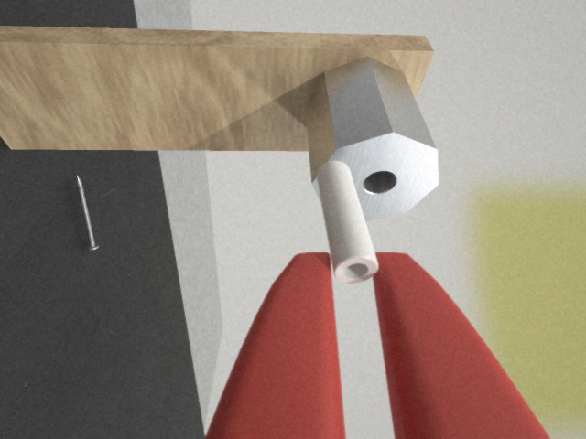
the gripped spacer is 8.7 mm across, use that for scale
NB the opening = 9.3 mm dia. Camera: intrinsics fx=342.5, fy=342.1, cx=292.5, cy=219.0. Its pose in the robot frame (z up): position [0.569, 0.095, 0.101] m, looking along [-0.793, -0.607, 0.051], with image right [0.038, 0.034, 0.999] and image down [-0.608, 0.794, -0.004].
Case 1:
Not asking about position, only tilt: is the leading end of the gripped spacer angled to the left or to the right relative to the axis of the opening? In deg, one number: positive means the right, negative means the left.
-4

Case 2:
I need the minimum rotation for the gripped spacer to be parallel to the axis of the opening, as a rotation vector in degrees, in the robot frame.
[-1, 0, 8]

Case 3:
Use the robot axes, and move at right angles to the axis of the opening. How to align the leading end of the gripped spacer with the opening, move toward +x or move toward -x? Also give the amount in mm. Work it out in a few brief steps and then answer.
Move to the right ≈ 11.7 mm, along [0.32, 0.00, 0.95]
Move away from the viewer ≈ 12.4 mm, along [-0.95, 0.00, 0.32]
x: 11.7 × 0.32 + 12.4 × -0.95 = -8.0 mm
Answer: 8.0 mm -x

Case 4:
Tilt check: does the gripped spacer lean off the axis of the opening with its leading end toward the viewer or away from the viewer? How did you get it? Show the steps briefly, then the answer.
Leading end at (333, 174)
30 mm back along its center line: (355, 267)
If it were straight, that would be at (348, 278)
The difference has a component of 8.8 px toward the viewer
At about 2.37 px/mm, that's 8.8 / 2.37 = 3.7 mm
Its back end leans asin(3.7 / 30) = 7° that way, so its leading end points away from the viewer
Answer: Away

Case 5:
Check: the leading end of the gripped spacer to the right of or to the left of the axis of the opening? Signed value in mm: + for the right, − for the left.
-11.7

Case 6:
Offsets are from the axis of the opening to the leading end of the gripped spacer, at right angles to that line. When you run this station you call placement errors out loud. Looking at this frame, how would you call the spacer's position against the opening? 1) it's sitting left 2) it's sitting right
1

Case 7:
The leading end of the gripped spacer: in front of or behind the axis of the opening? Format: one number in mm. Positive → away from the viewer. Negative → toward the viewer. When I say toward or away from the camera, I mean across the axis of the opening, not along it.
-12.4

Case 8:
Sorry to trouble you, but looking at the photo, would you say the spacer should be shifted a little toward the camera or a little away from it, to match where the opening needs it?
away

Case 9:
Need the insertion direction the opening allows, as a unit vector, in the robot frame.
[0.00, -1.00, 0.00]
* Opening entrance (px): (379, 183)
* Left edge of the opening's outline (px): (363, 186)
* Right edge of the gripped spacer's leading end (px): (349, 170)
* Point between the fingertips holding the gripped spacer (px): (350, 257)
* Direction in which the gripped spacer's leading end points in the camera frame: [-0.06, -0.70, 0.71]
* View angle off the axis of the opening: 49°
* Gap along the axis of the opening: 4.7 mm
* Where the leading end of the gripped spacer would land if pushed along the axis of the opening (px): (331, 162)
